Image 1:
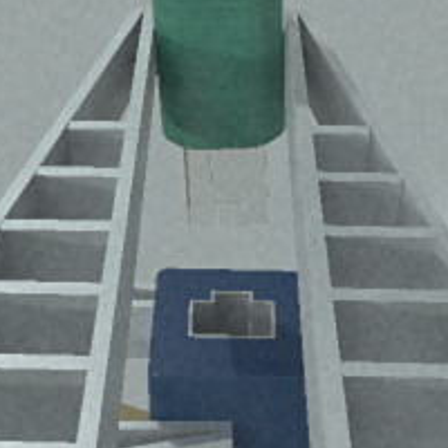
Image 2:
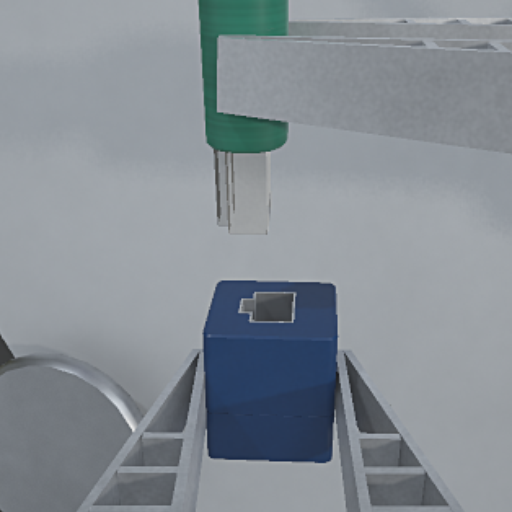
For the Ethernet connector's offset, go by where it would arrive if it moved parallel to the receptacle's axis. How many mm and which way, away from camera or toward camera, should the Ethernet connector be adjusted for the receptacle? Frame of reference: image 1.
4.0 mm toward the camera.
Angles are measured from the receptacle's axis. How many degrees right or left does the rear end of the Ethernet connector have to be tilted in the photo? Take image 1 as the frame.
3.6° right.
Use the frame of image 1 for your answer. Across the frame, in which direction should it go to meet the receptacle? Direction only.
right
